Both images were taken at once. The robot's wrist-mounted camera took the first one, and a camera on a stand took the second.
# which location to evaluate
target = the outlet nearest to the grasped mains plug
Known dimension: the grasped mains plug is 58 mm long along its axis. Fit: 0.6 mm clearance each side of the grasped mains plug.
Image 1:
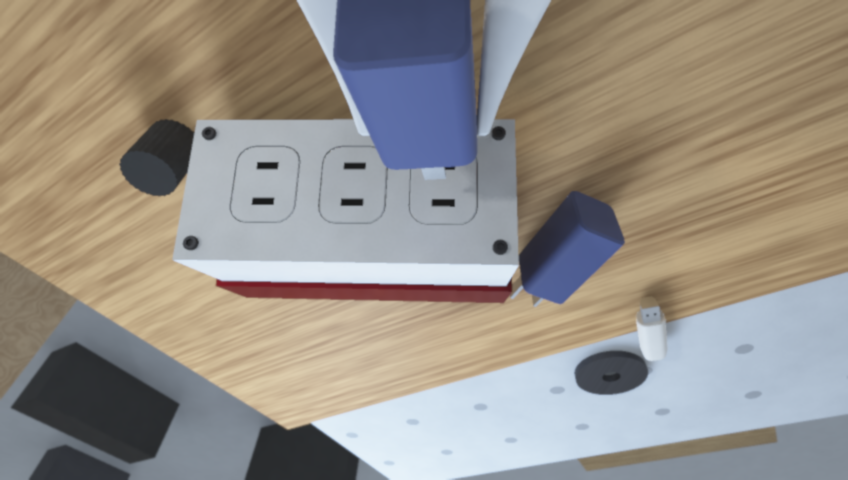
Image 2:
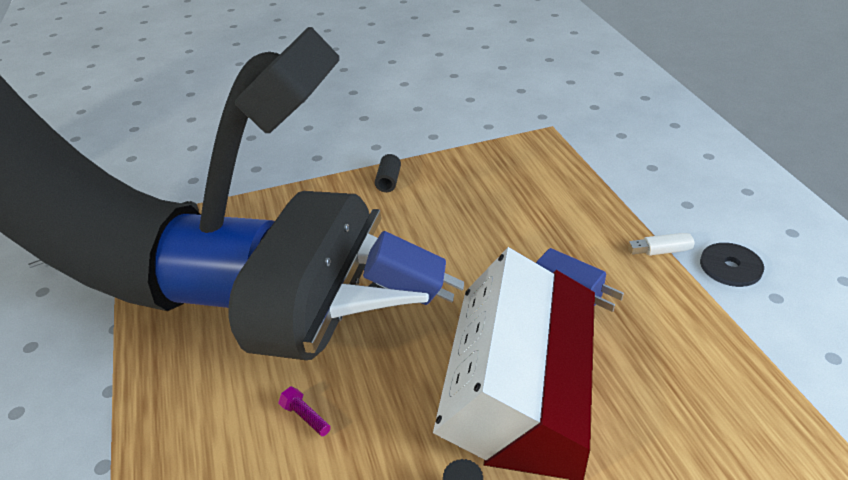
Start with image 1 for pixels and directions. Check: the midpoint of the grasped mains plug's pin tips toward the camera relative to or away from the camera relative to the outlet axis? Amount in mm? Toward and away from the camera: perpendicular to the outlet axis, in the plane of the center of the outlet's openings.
3 mm away
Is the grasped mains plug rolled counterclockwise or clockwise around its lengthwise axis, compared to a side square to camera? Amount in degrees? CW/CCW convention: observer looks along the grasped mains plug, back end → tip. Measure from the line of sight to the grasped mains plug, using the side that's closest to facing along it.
12 degrees clockwise
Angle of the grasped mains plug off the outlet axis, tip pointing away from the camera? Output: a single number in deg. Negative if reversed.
-2
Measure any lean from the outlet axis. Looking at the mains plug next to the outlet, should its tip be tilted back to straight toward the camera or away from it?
Its tip should be tilted back away from the camera.
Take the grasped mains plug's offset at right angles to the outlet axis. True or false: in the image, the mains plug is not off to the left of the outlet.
False
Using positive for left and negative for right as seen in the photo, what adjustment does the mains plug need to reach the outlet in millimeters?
-2 mm
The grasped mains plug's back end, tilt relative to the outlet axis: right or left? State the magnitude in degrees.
5 degrees left
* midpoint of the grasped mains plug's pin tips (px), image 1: (435, 158)
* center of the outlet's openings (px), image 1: (443, 184)
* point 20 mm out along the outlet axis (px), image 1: (442, 157)
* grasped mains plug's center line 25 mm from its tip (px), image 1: (424, 111)
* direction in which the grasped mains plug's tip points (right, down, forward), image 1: [0.14, 0.30, 0.94]
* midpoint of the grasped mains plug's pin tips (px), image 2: (458, 292)
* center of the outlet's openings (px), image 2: (479, 297)
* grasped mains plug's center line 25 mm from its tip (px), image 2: (422, 275)
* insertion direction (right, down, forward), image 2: [0.85, 0.49, 0.19]
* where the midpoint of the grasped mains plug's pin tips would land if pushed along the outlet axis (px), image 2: (476, 302)
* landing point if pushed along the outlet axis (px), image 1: (436, 175)
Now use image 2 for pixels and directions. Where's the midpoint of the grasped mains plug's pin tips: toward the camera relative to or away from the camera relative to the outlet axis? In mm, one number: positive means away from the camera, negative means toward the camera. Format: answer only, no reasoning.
0
